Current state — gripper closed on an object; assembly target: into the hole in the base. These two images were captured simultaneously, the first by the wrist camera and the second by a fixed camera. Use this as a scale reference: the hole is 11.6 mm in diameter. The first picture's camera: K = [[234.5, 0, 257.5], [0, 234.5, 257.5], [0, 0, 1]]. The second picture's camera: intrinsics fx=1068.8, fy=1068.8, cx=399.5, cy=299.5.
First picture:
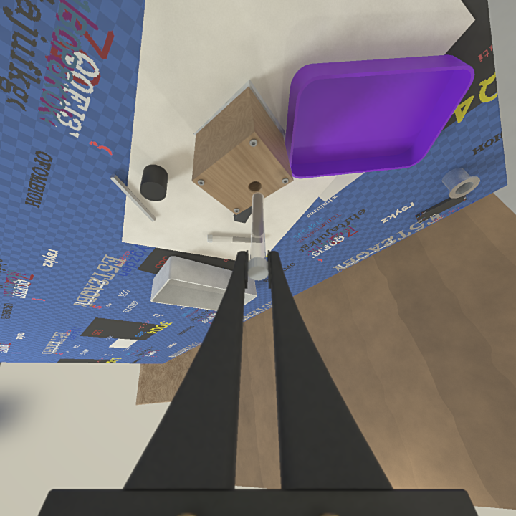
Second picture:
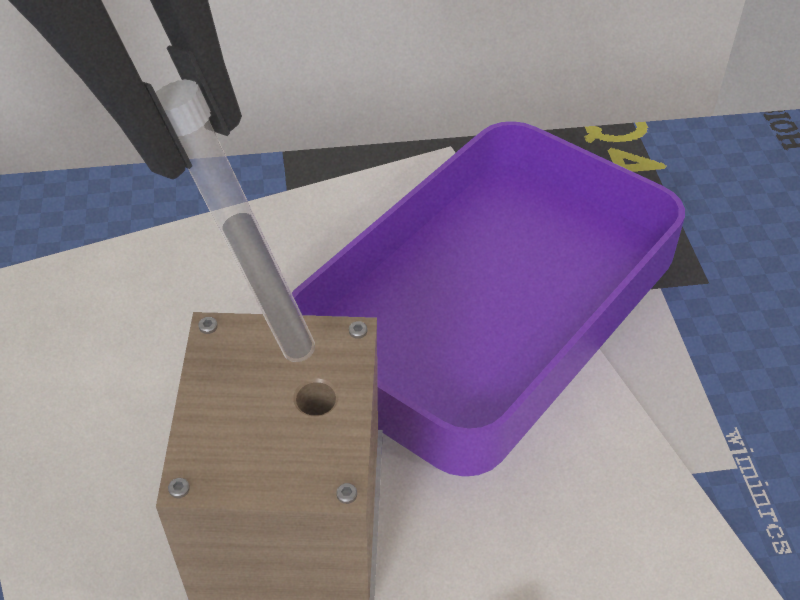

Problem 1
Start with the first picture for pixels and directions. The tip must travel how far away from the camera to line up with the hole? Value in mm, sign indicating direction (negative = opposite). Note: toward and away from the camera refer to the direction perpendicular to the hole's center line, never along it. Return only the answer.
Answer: 5.3
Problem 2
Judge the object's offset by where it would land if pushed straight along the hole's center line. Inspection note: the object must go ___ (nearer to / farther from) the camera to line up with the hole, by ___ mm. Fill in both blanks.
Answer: Farther from, 5.3 mm
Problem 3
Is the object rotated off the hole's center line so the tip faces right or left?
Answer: Right
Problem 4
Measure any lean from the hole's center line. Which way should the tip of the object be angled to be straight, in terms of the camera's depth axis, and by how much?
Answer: Toward the camera, 17°
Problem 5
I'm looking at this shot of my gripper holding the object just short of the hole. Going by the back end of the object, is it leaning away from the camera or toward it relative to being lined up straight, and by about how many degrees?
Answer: Toward the camera, 17°
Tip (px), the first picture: (258, 196)
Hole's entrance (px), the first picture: (255, 187)
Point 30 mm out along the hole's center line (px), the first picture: (258, 212)
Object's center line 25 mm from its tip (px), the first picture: (258, 212)
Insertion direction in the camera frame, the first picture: [-0.09, -0.85, 0.51]
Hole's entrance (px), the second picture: (315, 397)
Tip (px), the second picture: (300, 350)
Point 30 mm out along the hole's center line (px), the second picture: (310, 335)
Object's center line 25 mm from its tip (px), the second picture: (269, 289)
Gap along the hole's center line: 17.4 mm
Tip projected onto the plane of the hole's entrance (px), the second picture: (304, 385)
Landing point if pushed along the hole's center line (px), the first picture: (256, 182)
